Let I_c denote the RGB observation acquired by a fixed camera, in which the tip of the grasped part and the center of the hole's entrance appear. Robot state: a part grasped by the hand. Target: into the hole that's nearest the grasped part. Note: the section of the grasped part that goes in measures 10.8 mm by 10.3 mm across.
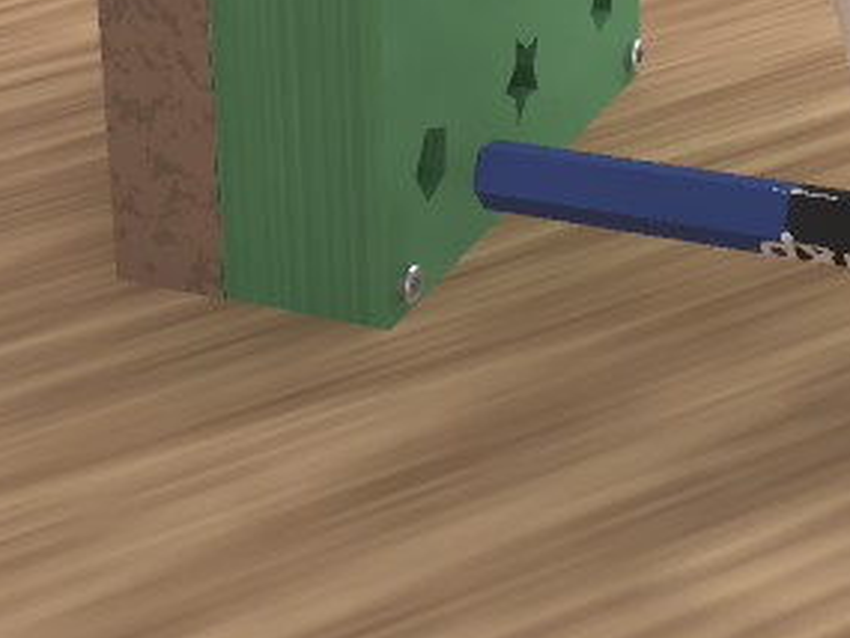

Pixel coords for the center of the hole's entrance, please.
(432, 161)

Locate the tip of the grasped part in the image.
(483, 172)

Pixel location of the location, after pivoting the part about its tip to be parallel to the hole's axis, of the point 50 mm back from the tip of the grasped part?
(817, 226)

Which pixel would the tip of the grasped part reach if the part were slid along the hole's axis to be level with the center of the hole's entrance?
(421, 162)

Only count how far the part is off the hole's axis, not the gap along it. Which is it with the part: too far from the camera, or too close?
Too close to the camera, 4 mm.

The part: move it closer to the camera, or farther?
Farther

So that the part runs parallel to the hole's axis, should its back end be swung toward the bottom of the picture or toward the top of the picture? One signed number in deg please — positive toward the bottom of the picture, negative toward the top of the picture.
0

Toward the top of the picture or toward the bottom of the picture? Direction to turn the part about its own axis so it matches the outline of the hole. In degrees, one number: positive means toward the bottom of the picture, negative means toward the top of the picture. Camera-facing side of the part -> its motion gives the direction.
-6
